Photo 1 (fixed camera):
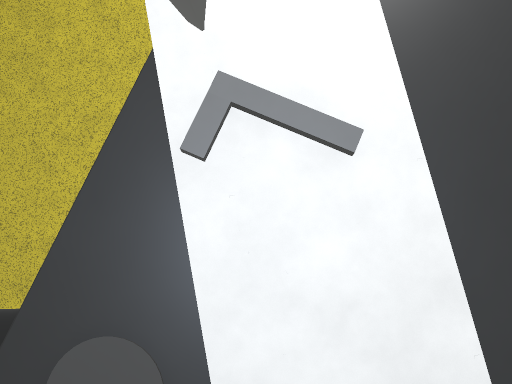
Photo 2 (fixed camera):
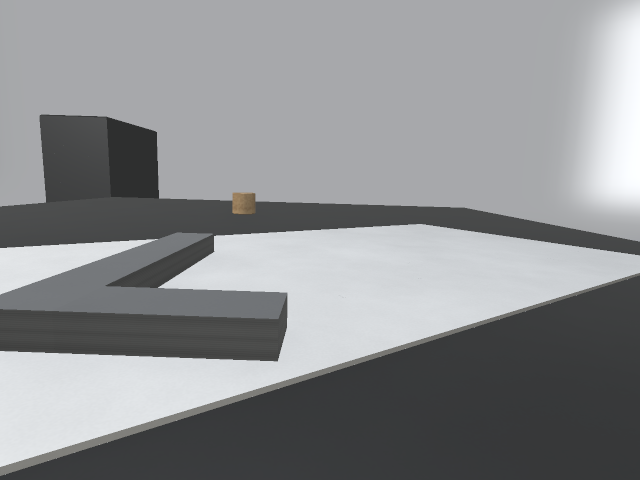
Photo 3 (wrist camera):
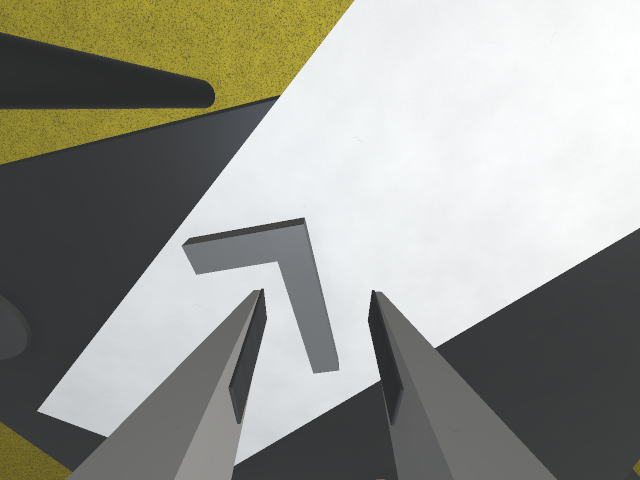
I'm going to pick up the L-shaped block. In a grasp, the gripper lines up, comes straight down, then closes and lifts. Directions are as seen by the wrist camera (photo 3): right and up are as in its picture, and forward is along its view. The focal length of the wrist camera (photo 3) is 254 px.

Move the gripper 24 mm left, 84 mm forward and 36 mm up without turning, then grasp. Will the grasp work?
No.

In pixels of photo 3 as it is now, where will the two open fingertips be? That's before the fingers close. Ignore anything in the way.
[257, 221] and [311, 221]

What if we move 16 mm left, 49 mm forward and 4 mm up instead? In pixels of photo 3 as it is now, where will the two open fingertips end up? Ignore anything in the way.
[255, 273] and [322, 274]

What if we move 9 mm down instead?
[265, 330] and [369, 331]
